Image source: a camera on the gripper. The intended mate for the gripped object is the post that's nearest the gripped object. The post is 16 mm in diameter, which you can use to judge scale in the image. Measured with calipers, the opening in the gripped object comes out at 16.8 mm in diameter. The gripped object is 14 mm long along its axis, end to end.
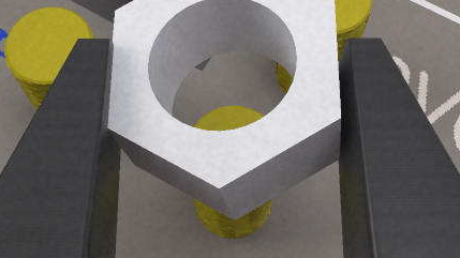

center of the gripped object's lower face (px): (235,108)
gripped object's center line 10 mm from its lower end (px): (225,74)
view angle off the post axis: 20°
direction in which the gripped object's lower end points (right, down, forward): [0.14, 0.40, 0.90]
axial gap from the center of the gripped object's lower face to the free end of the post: 25.3 mm
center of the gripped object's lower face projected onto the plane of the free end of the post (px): (234,169)
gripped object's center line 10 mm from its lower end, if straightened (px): (236,75)
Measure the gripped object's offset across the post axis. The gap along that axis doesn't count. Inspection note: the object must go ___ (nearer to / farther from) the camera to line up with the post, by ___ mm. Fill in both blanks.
Farther from, 3.7 mm
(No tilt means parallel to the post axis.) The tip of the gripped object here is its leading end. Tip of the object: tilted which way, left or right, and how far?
7° to the right
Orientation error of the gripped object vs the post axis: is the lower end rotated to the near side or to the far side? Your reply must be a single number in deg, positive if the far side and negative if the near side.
0
